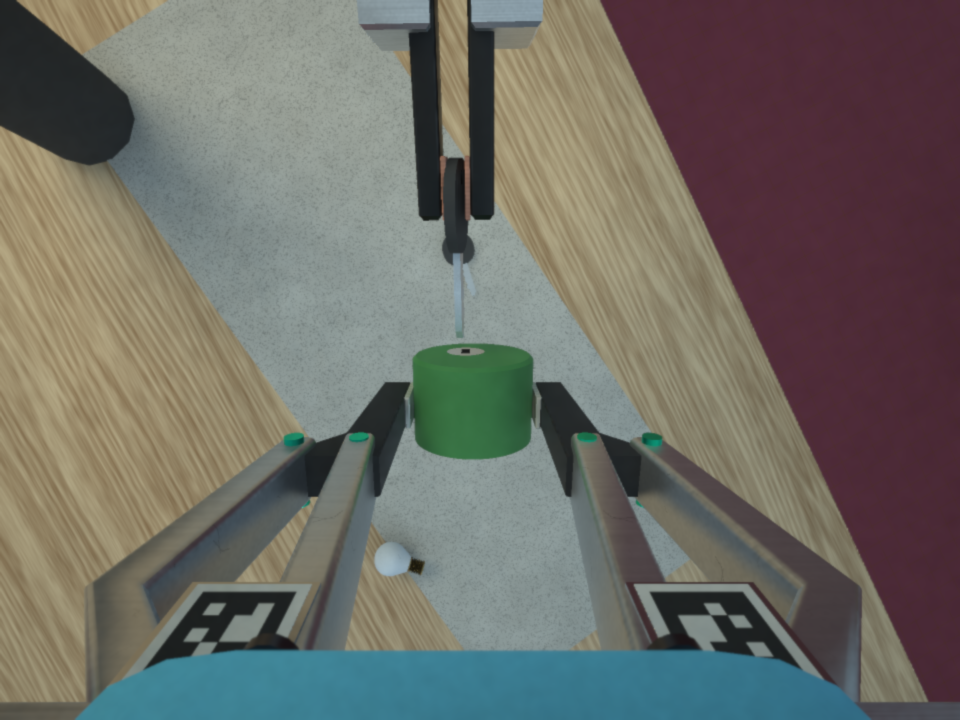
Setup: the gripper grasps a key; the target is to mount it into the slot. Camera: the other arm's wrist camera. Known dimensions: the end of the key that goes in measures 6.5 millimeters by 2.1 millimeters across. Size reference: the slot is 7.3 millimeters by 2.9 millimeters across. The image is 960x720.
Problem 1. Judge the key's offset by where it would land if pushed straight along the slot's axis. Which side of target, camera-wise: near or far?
Near.

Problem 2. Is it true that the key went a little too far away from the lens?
No

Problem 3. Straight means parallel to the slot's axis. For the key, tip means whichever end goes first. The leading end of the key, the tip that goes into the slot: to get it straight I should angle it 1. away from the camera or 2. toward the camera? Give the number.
2

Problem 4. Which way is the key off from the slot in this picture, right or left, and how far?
Left, 1.7 mm
